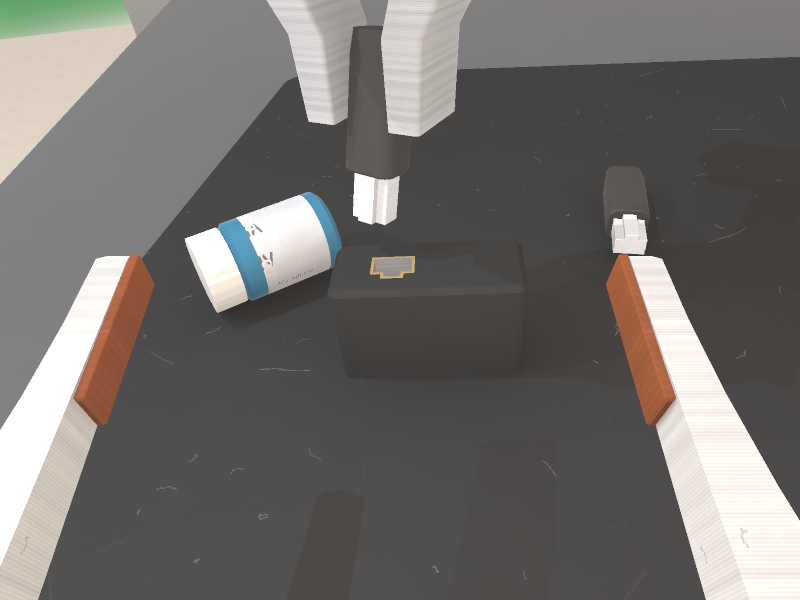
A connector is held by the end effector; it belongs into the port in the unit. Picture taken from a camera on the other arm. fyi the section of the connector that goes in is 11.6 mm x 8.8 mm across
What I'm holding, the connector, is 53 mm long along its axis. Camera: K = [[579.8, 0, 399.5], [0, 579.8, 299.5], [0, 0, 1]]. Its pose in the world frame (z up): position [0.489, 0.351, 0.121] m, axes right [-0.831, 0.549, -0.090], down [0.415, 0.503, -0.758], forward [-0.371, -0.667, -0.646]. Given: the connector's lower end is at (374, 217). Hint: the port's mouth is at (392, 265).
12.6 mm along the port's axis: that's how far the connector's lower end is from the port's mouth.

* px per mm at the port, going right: 3.2

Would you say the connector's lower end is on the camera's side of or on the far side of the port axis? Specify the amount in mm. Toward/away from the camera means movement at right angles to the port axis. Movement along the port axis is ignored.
far side, 8.5 mm

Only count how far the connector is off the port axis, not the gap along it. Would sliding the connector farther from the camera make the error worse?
Yes

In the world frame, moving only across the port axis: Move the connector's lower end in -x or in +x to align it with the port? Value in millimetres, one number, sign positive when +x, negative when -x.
0.7

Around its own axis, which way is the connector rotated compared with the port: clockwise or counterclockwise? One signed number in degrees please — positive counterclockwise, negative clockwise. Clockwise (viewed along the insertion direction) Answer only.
-27
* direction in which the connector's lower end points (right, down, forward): [-0.08, 0.86, 0.50]

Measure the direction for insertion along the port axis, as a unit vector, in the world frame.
[0.00, 0.00, -1.00]
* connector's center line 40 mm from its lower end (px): (382, 81)

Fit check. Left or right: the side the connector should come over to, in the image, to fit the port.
Right

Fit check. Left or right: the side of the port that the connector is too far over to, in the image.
Left

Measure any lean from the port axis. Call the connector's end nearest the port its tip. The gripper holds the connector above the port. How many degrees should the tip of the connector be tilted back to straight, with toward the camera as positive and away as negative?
-9°

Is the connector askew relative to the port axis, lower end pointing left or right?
left

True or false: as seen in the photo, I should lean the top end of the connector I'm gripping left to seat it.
True
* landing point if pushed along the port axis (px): (379, 250)

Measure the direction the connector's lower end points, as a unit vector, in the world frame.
[0.24, 0.06, -0.97]

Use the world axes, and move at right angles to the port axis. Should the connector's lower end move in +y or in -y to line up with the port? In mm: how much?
+y, 9.2 mm
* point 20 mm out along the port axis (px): (386, 210)
